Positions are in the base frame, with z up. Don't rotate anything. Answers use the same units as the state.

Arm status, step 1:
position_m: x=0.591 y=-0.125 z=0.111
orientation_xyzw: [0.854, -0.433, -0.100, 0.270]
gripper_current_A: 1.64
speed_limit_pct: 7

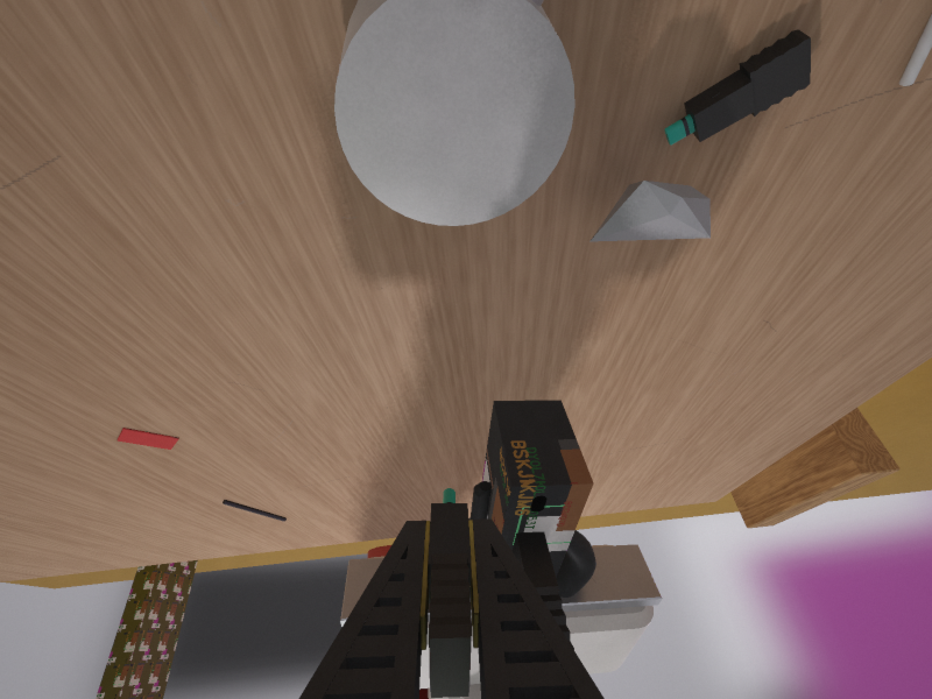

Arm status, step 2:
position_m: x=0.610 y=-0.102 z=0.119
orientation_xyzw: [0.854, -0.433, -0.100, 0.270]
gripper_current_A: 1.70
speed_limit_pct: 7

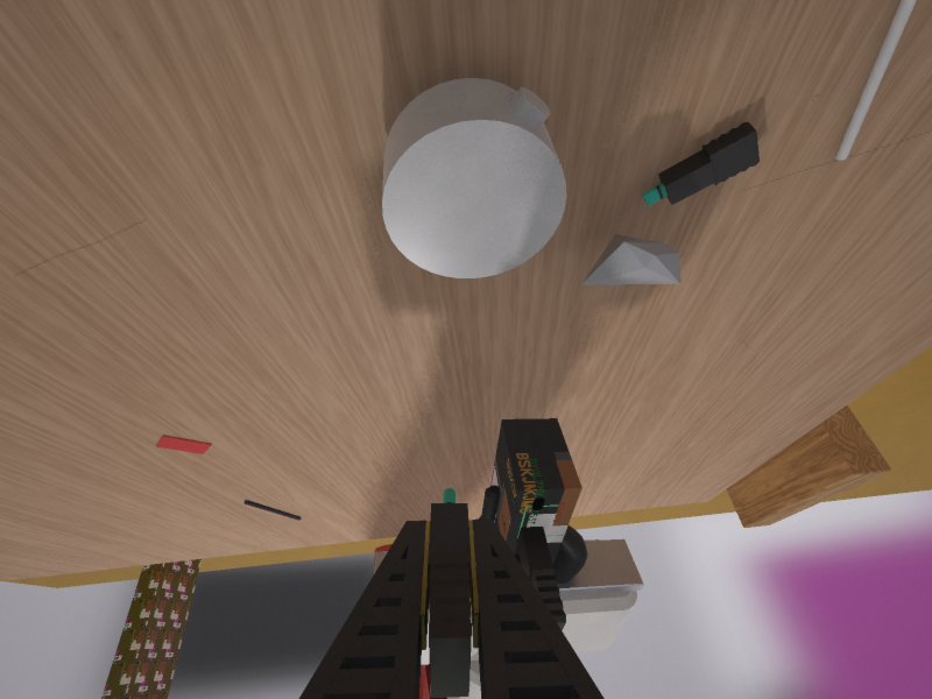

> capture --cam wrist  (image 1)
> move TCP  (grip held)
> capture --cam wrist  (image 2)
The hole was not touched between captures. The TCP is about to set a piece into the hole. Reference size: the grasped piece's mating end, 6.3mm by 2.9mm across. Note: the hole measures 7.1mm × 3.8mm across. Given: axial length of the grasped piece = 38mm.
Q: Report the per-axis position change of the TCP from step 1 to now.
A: x=0.019 y=0.023 z=0.008

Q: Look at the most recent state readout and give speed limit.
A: 7%

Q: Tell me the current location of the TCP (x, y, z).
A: x=0.610 y=-0.102 z=0.119
